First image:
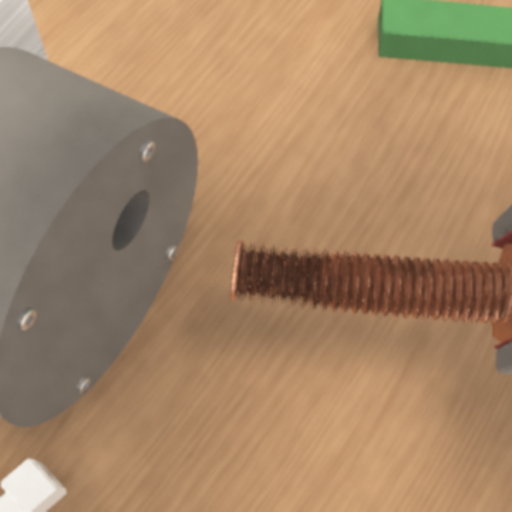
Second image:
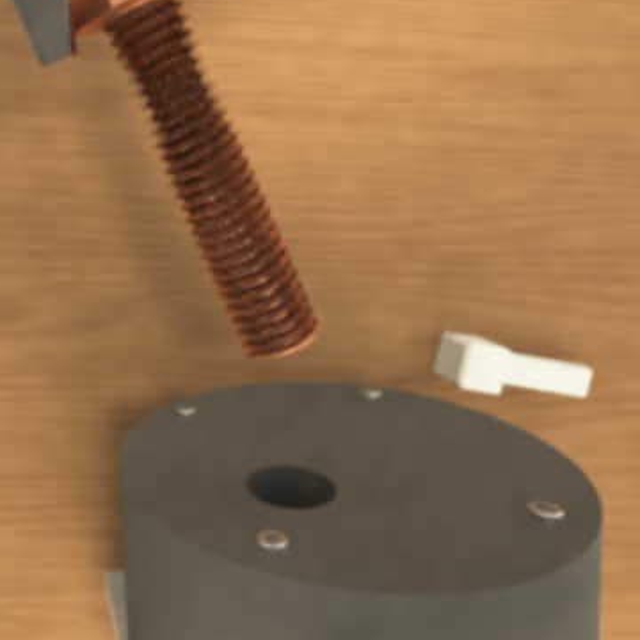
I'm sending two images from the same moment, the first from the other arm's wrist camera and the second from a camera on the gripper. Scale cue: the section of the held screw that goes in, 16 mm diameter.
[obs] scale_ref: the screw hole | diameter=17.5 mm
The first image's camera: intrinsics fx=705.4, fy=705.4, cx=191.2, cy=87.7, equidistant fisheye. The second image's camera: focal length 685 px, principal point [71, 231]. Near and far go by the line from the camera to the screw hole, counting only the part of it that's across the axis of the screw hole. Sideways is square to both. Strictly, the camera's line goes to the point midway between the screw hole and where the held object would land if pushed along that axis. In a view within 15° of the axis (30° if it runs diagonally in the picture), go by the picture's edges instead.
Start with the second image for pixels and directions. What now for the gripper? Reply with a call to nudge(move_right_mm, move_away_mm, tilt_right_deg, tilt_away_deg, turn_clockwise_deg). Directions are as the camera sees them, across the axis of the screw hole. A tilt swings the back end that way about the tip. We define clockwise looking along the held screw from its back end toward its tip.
nudge(0.8, -0.1, 20, 7, 0)
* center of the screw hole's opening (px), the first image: [131, 220]
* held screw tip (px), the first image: [234, 270]
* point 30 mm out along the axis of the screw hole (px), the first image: [232, 271]
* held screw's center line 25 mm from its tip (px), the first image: [334, 280]
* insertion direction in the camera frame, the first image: [-0.86, -0.36, 0.36]
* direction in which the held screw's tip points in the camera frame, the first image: [-0.98, -0.10, 0.15]
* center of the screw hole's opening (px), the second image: [290, 486]
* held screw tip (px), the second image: [281, 341]
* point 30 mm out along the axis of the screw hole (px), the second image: [286, 340]
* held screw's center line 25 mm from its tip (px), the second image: [232, 225]
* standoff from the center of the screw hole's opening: 30 mm
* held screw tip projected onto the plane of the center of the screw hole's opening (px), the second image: [285, 485]
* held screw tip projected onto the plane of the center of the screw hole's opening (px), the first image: [133, 219]
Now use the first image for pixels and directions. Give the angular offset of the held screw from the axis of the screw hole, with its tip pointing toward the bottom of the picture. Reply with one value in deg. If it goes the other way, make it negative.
19
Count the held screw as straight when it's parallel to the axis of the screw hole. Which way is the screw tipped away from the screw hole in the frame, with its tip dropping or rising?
dropping
